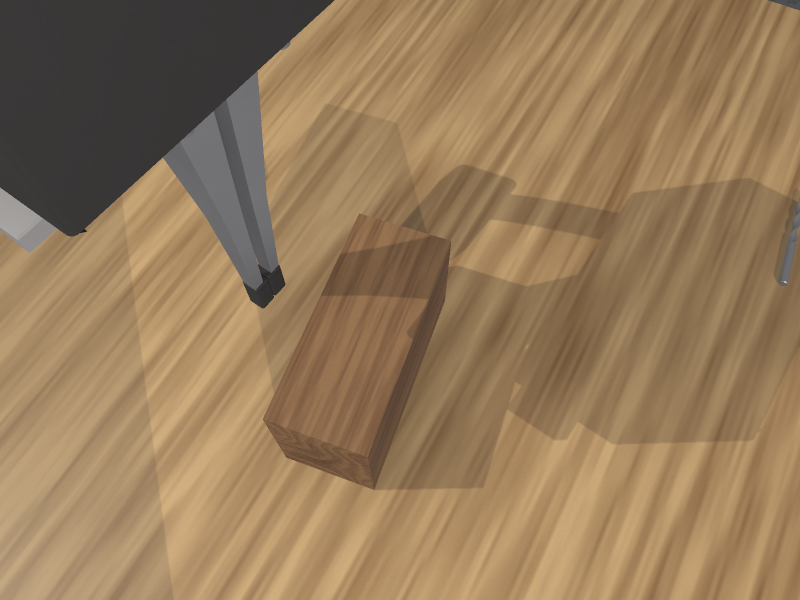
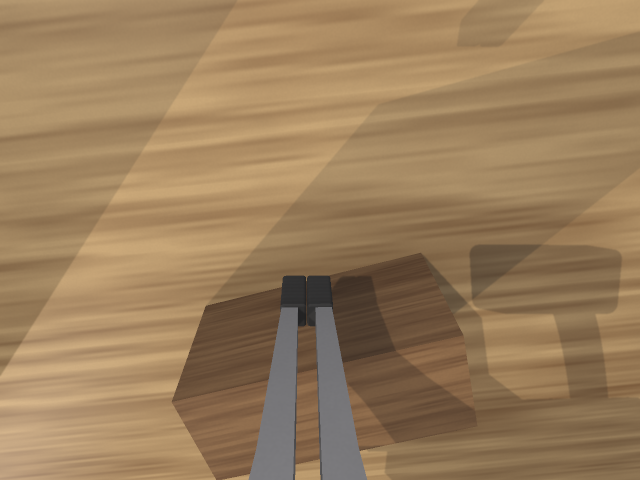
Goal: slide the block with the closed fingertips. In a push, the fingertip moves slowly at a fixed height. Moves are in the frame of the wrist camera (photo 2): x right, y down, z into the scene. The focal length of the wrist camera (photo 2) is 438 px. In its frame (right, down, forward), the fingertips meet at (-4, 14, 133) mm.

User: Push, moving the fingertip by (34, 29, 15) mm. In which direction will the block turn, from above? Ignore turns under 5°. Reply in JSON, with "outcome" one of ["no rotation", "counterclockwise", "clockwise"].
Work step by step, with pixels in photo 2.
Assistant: The push goes from (306, 285) to (408, 366).
In photo 2, it goes mostly right.
The center of mass is at (325, 359). Projected to the push's height, it's at (327, 391).
The push's line passes above the center of mass.
Pushing right, above the center of mass, turns it clockwise.
Answer: {"outcome": "clockwise"}
